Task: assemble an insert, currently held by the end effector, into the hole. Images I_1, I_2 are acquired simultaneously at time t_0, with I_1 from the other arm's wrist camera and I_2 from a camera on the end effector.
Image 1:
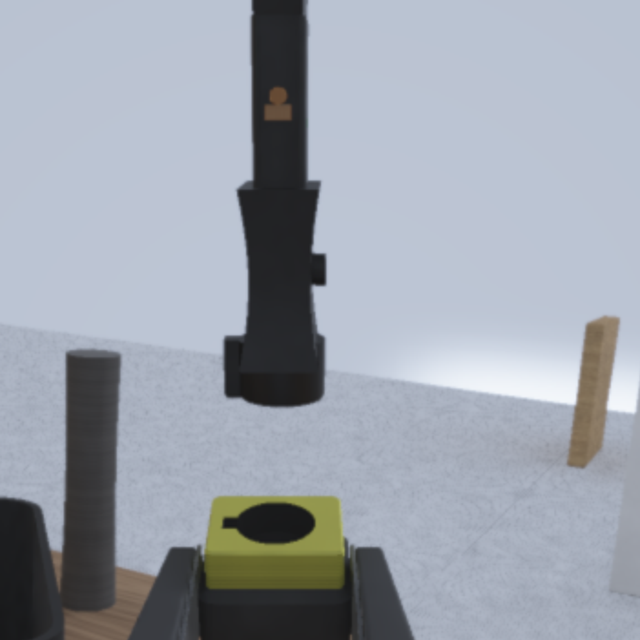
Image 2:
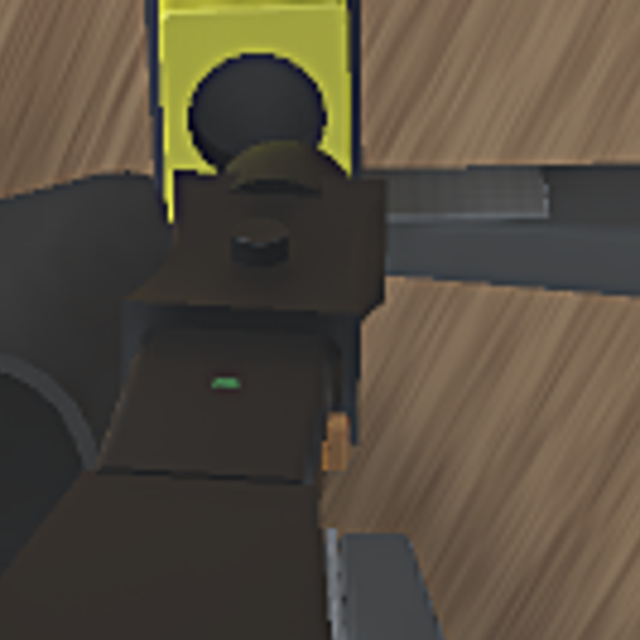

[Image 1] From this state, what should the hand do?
Tilt the insert's rear end 8° nearer to the camera, pivoting on its tip. Move the insert 1 mm to the left and 2 mm further from the camera. Then push it straight in.

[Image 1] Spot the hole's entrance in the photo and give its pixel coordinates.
(275,522)

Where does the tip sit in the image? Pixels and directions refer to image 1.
(281,395)

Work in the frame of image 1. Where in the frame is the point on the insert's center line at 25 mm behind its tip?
(281,231)

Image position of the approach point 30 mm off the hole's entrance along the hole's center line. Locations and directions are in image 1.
(273,355)

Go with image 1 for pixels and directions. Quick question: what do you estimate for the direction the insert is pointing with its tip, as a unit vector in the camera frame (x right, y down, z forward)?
[0.00, 0.95, 0.31]

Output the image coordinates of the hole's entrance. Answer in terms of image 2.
(257,118)

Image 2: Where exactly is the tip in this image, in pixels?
(287,207)

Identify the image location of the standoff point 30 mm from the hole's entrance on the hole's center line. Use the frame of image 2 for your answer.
(264,249)

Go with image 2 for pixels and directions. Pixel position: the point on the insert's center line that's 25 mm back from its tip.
(251,334)

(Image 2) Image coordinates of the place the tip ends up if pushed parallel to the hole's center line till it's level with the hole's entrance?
(279,104)

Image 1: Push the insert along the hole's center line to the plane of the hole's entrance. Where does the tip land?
(283,529)
